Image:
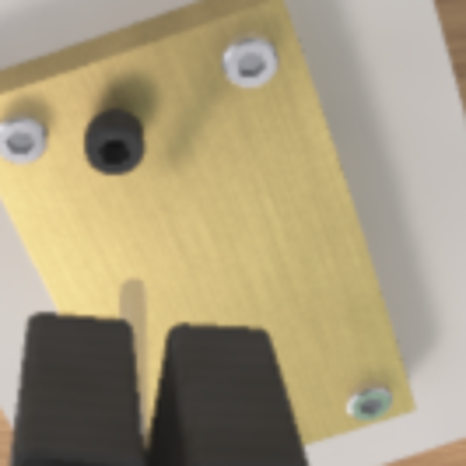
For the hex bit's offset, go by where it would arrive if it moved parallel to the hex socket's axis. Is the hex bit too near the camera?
No
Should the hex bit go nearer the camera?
Yes
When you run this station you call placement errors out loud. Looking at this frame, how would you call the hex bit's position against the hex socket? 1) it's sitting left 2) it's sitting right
2
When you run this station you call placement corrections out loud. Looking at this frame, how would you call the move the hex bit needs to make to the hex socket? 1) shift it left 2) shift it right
1
